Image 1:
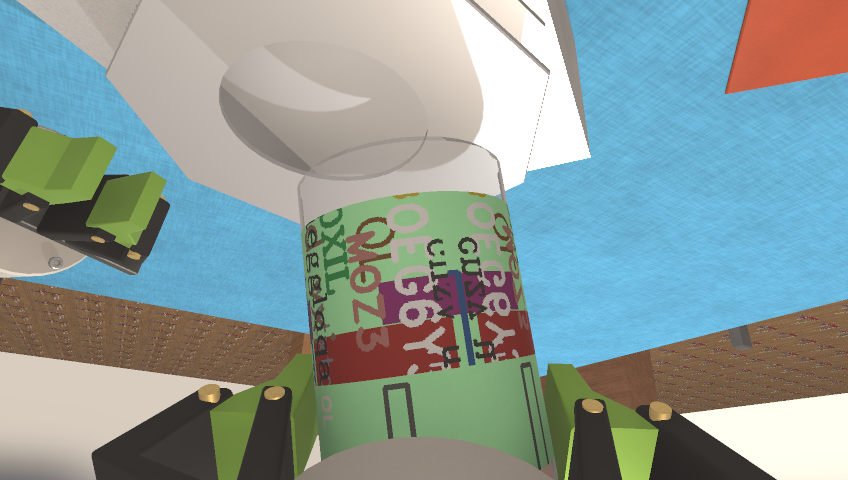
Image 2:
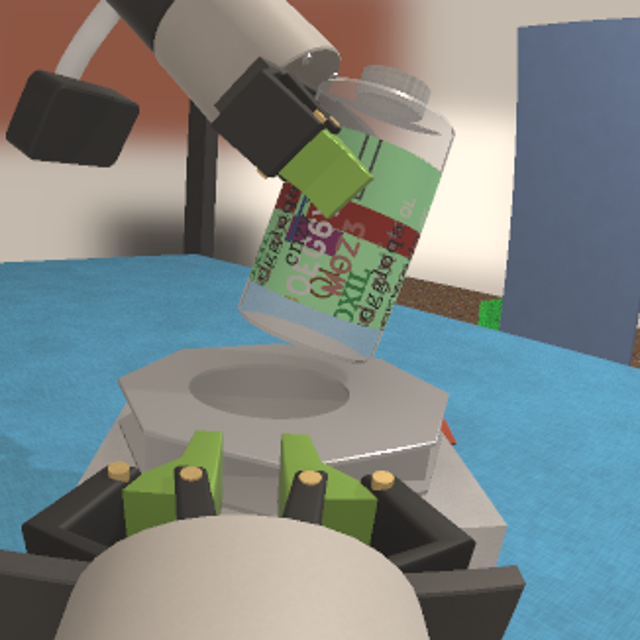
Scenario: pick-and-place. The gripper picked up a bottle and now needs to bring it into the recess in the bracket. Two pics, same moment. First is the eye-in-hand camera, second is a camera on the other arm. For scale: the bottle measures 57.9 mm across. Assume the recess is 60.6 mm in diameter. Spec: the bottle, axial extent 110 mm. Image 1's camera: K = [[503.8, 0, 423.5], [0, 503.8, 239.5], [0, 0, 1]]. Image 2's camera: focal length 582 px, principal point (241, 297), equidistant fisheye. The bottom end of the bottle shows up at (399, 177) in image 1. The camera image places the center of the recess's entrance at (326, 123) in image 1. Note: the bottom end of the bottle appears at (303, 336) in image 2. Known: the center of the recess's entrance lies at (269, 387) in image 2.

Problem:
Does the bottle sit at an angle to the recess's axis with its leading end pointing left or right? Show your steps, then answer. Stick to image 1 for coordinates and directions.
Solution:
Leading end at (399, 177)
50 mm back along its center line: (423, 352)
If it were straight, that would be at (386, 347)
The difference has a component of 42.7 px right
At about 3.88 px/mm, that's 42.7 / 3.88 = 11.0 mm
Its tail end leans asin(11.0 / 50) = 13° that way, so its leading end points left
=> Left

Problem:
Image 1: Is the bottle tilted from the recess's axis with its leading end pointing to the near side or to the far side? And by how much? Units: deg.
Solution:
13° to the near side

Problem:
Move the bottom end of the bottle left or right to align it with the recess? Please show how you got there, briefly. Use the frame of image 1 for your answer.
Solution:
Leading end at (399, 177), recess at (326, 123)
Gap along the axis ≈ 15.8 mm
Pushed straight in, it lands at (402, 134)
Its miss has a component of 77.3 px right
Scale that way ≈ 3.36 px/mm
Offset = 77.3 / 3.36 = 23.0 mm
=> Left

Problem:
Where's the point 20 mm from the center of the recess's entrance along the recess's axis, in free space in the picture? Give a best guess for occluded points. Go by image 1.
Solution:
(316, 179)

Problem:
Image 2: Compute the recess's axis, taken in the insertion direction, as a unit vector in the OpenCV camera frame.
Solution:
[-0.05, 0.98, 0.19]

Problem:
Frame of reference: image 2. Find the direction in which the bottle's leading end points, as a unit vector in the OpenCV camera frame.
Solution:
[-0.34, 0.93, 0.13]

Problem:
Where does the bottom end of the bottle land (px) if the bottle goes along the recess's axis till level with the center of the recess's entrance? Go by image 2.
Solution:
(301, 373)
